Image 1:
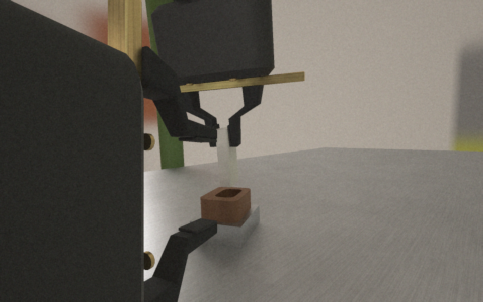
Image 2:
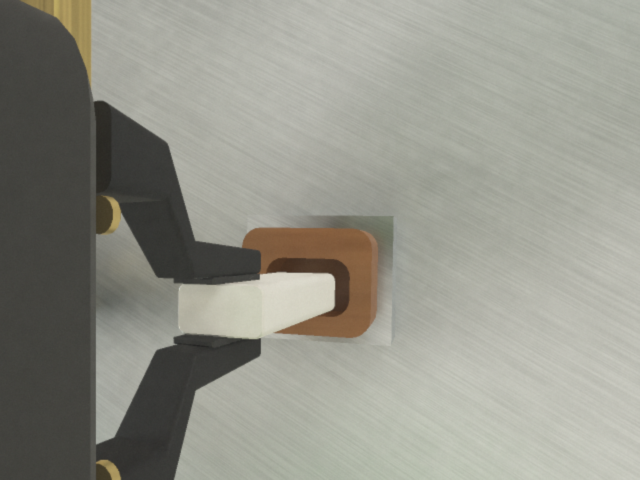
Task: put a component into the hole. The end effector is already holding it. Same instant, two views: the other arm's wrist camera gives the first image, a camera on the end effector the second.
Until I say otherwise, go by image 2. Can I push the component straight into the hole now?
Not yet. Swing the component's rear end 6° to the right, pivoting on its tip. Then slide it straight in.
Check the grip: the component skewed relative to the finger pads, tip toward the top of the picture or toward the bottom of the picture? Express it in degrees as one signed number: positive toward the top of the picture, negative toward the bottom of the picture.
0
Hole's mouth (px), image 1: (228, 192)
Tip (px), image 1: (229, 183)
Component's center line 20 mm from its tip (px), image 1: (227, 161)
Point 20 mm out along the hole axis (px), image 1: (228, 170)
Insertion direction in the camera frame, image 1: [0.03, 0.99, 0.10]
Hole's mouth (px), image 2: (306, 286)
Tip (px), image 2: (302, 291)
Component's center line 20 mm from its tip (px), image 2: (275, 297)
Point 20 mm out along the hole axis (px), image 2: (288, 292)
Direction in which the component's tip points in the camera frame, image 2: [0.33, 0.01, 0.94]
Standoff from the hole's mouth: 8.2 mm
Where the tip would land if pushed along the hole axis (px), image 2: (309, 289)
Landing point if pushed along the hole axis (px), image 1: (230, 192)
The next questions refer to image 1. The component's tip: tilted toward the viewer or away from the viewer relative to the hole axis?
Away
